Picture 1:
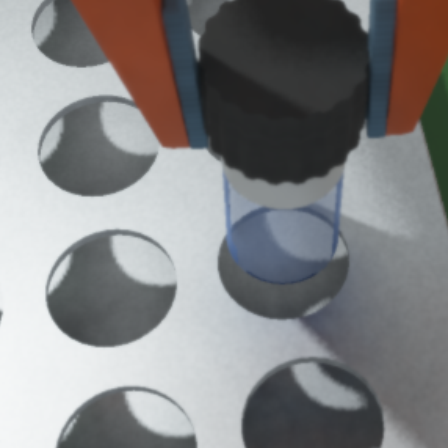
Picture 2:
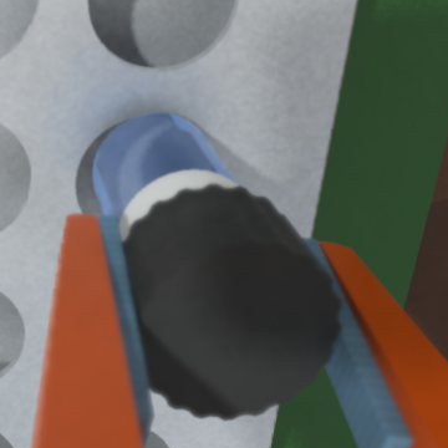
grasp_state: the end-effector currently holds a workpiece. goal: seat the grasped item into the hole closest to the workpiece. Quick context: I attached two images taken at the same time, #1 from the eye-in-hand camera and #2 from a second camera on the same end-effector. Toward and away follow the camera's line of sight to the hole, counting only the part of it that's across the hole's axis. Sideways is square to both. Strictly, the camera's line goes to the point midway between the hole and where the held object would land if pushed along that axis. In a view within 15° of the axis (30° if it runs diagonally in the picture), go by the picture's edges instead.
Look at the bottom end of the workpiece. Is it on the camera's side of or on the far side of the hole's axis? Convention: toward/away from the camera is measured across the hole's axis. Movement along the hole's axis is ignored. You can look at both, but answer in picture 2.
camera's side
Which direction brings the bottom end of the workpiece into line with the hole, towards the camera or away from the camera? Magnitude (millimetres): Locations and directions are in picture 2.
away, 2 mm
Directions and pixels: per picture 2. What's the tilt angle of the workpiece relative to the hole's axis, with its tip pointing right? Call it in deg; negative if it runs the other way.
-2
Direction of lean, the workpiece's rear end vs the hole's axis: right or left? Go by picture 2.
right
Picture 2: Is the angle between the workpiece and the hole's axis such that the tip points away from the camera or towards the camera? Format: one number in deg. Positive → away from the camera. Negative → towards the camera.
-1
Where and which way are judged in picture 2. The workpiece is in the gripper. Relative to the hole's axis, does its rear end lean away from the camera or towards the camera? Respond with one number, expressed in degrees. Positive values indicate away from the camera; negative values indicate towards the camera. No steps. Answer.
1
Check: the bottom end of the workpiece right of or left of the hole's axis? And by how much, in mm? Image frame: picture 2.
right, 1 mm
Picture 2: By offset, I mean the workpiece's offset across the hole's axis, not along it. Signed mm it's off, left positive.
-1 mm
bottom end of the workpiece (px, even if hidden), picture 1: [282, 237]
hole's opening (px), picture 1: [283, 259]
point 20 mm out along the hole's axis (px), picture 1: [277, 182]
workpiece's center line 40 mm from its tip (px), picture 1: [284, 60]
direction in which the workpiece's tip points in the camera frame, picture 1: [0.01, 0.57, 0.82]
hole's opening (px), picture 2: [144, 182]
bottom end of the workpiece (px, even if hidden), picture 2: [150, 167]
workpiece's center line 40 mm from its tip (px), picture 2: [232, 323]
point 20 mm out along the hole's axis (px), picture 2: [169, 249]
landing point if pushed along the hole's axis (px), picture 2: [149, 163]
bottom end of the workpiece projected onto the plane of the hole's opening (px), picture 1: [282, 242]
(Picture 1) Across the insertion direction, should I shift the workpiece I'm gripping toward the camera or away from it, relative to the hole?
I should shift it toward the camera.
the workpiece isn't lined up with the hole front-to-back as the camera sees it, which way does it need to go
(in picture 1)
forward, toward the camera
